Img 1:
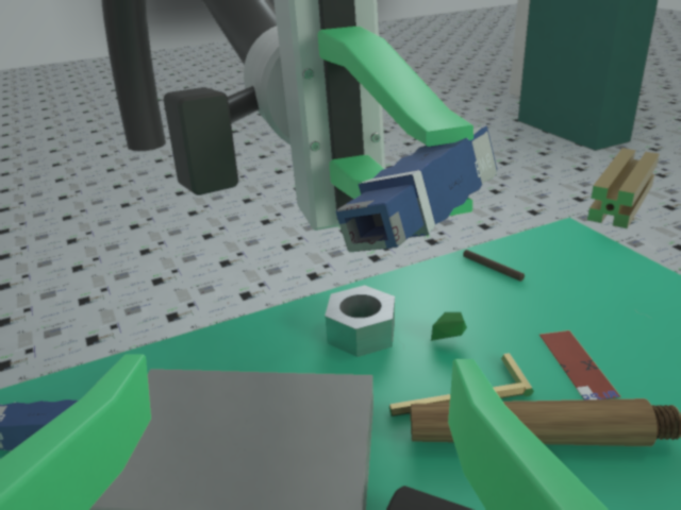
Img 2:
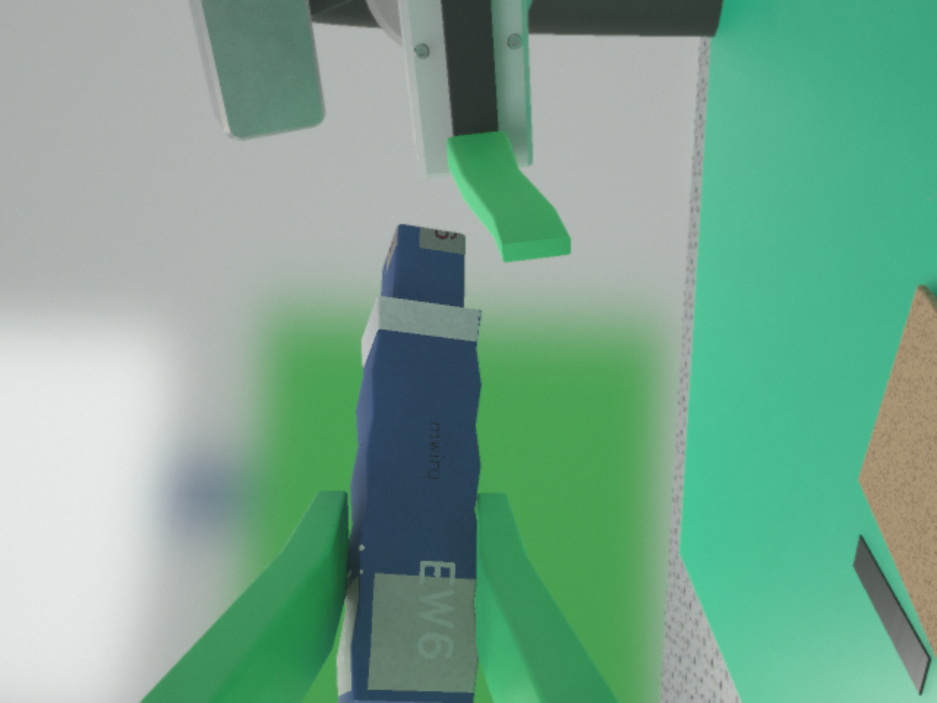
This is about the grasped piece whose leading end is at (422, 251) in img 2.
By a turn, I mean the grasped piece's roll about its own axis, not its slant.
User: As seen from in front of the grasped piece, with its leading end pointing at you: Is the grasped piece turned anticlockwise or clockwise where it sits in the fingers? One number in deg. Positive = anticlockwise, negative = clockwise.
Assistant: 15
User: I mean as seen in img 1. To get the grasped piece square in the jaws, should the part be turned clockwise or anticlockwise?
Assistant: clockwise
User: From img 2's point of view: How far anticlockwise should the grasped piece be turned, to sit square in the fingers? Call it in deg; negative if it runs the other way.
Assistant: 15
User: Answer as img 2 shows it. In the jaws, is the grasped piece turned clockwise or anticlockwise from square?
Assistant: clockwise
